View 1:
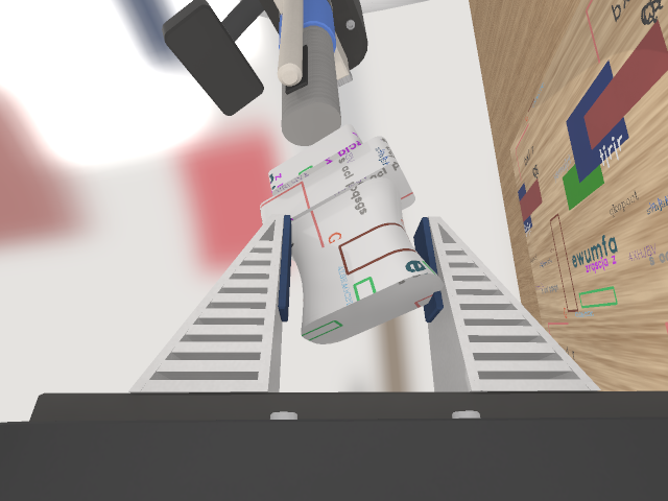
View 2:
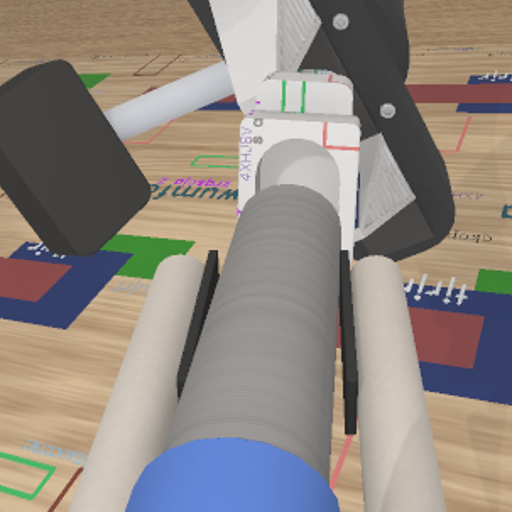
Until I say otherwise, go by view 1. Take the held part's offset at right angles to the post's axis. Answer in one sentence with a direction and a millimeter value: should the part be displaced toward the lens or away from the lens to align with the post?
It should be displaced 3 mm away from the lens.

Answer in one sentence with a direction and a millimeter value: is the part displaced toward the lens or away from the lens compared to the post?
It is displaced 3 mm toward the lens.

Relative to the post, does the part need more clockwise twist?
Yes.

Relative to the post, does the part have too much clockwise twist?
No.

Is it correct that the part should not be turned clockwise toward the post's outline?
No

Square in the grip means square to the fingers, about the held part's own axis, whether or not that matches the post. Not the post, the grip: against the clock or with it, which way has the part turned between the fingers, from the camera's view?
against

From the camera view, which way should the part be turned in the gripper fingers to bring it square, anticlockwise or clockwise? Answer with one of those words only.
clockwise

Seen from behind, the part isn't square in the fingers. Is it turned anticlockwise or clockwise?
anticlockwise

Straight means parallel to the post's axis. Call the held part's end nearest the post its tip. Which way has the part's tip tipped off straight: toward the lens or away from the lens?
Away from the lens, by 5°.

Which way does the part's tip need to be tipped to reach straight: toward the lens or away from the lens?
Toward the lens, by 5°.

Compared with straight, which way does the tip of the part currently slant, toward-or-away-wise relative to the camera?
Away from the camera

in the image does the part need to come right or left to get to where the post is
left

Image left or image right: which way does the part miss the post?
Image right

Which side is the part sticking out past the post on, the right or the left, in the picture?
right

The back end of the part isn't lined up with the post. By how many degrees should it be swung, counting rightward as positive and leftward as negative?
-10°

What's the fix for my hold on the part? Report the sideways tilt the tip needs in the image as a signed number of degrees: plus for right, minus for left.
10°

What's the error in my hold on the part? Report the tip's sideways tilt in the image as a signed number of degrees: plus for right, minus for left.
-10°
